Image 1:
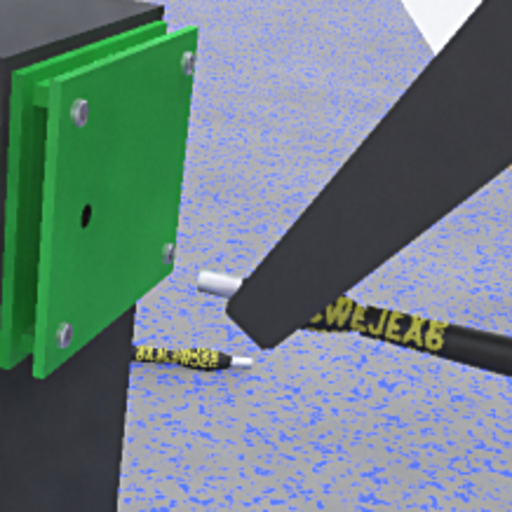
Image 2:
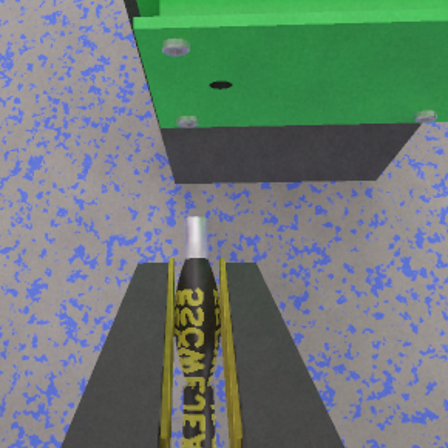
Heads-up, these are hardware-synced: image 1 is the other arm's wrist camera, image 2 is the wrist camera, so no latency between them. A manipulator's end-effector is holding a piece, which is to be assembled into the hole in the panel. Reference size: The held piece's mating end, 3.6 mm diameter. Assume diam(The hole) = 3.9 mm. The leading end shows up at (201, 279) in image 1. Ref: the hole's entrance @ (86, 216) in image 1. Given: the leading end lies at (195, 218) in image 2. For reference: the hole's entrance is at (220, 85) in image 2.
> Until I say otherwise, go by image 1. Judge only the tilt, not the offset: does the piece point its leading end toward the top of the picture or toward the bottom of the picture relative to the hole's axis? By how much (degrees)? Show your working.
Leading end at (201, 279)
30 mm back along its center line: (401, 329)
If it were straight, that would be at (402, 326)
The difference has a component of 3.6 px toward the bottom of the picture
At about 7.17 px/mm, that's 3.6 / 7.17 = 0.5 mm
Its back end leans asin(0.5 / 30) = 1° that way, so its leading end points toward the top of the picture
Answer: up, 1°
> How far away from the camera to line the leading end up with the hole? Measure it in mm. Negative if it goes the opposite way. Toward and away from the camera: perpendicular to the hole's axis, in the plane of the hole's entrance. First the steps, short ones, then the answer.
Image 1: leading end at (201, 279), hole at (86, 216)
Image 2: leading end at (195, 218), hole at (220, 85)
Let g be the gap along the axis, d the offset away from image 1's camera, and s the offset downward in image 1
s ≈ 5.4 mm
In image 1 it looks 18.4 mm out along the axis: 0.93 g + 0.38 d - 0.01 s = 18.4
In image 2 it looks -4.5 mm across the axis (right is positive): 0.93 d - 0.36 s = -4.5
Solving: g = 21.0 mm, d = -2.7 mm
Answer: 2.7
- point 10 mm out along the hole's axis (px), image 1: (145, 229)
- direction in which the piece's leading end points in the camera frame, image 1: [-0.92, -0.25, 0.31]
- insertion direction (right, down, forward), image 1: [-0.92, -0.24, 0.32]
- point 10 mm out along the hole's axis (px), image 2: (222, 143)
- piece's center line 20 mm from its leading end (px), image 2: (197, 352)
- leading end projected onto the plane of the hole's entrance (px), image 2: (194, 94)
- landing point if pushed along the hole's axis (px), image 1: (71, 249)
